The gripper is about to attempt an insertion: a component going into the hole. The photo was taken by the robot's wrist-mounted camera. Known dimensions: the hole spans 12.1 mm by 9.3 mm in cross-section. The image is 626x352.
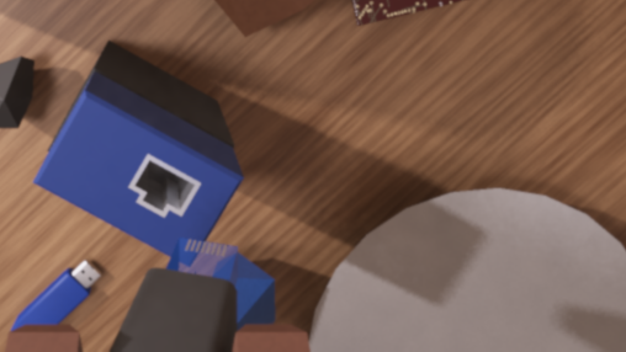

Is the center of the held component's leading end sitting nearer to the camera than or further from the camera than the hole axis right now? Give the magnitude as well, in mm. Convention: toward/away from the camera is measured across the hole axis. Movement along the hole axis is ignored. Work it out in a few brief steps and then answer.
Tip at (208, 256), hole at (164, 185)
Gap along the axis ≈ 20.9 mm
Pushed straight in, it lands at (200, 207)
Its miss has a component of 25.6 px further from the camera
Scale that way ≈ 4.16 px/mm
Offset = 25.6 / 4.16 = 6.2 mm
So: further, 6.2 mm
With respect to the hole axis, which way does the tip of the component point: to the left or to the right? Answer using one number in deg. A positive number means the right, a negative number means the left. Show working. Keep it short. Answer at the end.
Tip at (208, 256)
20 mm back along its center line: (184, 330)
If it were straight, that would be at (219, 323)
The difference has a component of 35.5 px to the left
At about 6.18 px/mm, that's 35.5 / 6.18 = 5.7 mm
Its tail end leans asin(5.7 / 20) = 17° that way, so its tip points to the right
So: 17
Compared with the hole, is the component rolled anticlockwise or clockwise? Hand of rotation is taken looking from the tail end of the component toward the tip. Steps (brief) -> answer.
Across its tip, its midline runs from (179, 251) to (238, 261)
Matched to the hole, that would run from (183, 239) to (233, 273)
So it's rolled about 30° anticlockwise
So: anticlockwise
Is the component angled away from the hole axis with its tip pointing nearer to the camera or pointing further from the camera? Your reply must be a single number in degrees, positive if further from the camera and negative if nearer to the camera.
-3
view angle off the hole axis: 24 degrees
